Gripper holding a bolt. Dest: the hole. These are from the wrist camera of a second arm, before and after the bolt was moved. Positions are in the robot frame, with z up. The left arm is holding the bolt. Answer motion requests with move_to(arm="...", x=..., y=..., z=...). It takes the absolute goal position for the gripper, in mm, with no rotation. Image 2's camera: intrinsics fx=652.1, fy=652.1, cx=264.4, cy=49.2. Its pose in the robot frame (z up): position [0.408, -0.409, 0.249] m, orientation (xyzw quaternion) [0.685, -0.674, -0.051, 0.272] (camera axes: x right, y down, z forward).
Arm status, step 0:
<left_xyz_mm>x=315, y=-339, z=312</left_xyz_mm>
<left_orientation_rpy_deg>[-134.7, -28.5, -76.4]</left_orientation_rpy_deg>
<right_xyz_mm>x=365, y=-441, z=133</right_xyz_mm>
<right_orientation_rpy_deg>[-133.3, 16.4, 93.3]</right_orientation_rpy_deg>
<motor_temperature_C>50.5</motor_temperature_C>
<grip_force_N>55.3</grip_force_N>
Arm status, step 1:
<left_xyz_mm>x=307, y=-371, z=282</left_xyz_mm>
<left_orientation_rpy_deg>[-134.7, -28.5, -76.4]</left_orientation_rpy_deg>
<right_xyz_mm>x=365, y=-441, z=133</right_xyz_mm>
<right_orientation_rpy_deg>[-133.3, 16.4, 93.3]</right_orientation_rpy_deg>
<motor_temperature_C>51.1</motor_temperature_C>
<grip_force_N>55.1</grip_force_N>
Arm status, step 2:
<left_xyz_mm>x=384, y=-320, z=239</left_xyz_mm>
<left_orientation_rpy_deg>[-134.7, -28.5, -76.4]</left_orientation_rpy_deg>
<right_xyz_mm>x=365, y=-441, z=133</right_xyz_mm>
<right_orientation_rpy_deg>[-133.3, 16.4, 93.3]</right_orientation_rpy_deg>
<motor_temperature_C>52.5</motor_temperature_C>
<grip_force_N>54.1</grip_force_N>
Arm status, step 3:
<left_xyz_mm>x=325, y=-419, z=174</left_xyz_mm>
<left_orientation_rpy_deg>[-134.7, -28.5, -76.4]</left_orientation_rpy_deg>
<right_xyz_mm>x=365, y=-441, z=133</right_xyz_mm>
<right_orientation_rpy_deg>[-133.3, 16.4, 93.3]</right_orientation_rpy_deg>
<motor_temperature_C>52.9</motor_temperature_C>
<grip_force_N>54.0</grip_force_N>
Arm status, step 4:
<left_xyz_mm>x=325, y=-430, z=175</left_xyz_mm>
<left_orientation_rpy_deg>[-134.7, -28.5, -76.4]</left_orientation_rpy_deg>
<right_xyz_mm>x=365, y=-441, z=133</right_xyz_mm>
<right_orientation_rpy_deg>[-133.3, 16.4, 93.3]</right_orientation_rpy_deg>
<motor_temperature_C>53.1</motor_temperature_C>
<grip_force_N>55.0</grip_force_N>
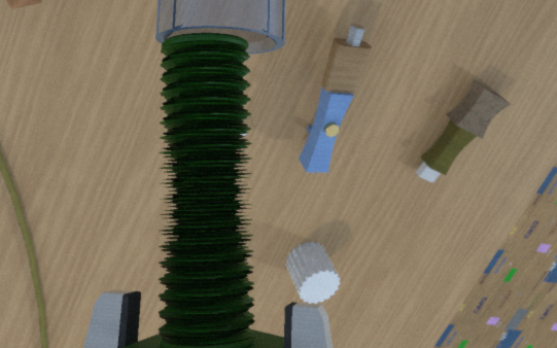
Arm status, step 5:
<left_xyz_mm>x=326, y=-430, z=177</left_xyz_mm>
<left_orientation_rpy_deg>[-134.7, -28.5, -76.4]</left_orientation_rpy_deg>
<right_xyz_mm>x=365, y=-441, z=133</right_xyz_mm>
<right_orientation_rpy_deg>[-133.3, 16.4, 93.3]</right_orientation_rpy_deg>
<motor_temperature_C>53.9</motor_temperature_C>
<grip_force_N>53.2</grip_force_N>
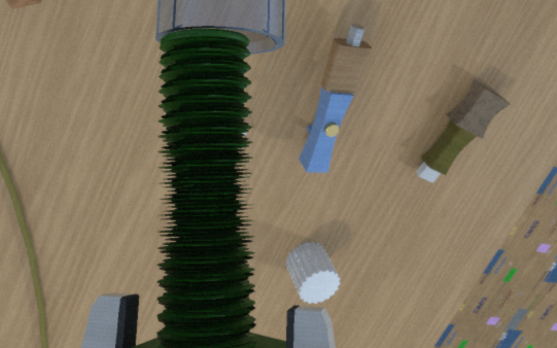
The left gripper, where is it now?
x=326, y=-430, z=177
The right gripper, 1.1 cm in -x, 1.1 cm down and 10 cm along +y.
move_to(arm="right", x=354, y=-341, z=122)
